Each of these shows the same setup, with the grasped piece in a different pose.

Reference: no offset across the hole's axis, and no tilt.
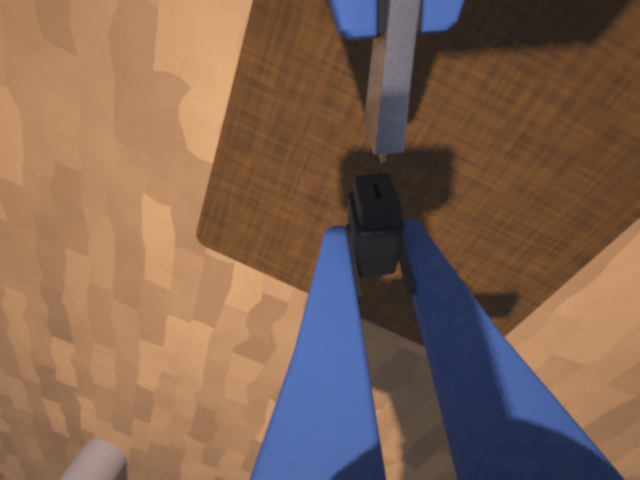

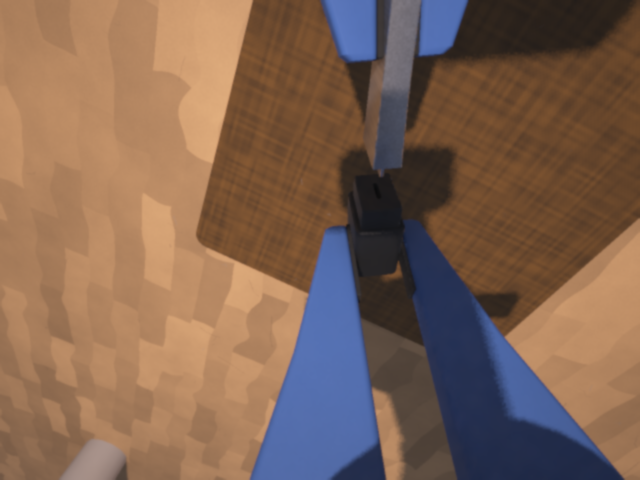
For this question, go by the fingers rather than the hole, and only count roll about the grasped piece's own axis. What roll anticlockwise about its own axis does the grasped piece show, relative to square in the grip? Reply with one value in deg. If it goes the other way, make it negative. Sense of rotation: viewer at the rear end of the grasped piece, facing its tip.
-1.1

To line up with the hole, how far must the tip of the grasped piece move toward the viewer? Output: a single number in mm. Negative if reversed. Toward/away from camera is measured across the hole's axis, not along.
-0.1

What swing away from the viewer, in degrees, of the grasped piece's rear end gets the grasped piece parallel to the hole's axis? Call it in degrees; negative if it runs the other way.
0.3
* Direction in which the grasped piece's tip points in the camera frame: [0.04, 0.67, 0.74]

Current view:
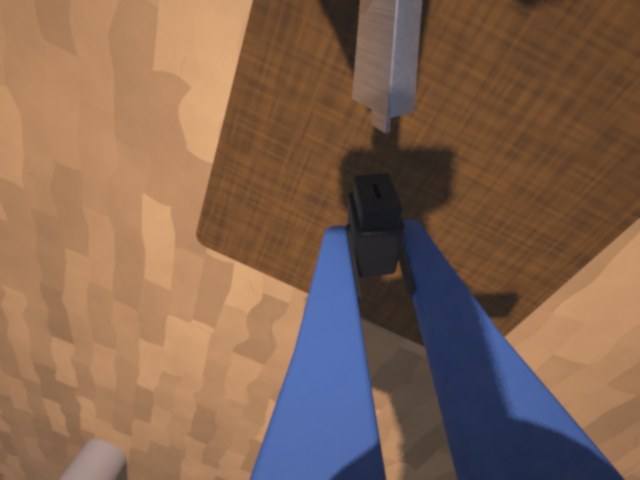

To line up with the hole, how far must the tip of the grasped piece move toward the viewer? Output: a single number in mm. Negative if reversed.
-1.6

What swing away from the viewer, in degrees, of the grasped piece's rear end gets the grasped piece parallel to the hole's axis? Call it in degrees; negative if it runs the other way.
-4.7
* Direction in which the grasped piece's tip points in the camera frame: [0.05, 0.74, 0.67]

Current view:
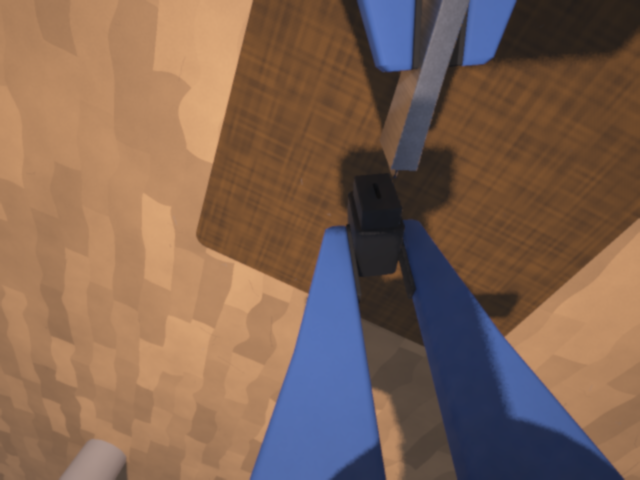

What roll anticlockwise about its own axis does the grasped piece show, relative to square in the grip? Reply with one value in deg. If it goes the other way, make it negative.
0.0

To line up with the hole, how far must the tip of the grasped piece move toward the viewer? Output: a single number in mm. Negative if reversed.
4.5

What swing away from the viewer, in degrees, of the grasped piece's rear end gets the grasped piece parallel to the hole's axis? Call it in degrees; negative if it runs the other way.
-2.1
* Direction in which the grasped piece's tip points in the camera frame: [-0.10, 0.68, 0.72]

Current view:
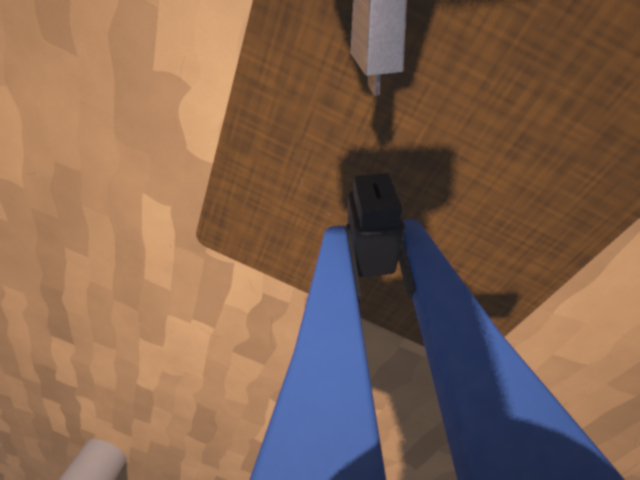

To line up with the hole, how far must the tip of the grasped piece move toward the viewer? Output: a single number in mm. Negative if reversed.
-3.4

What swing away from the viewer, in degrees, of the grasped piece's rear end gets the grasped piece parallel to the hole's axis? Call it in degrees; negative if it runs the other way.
-2.2
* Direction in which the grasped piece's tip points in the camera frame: [0.06, 0.71, 0.70]
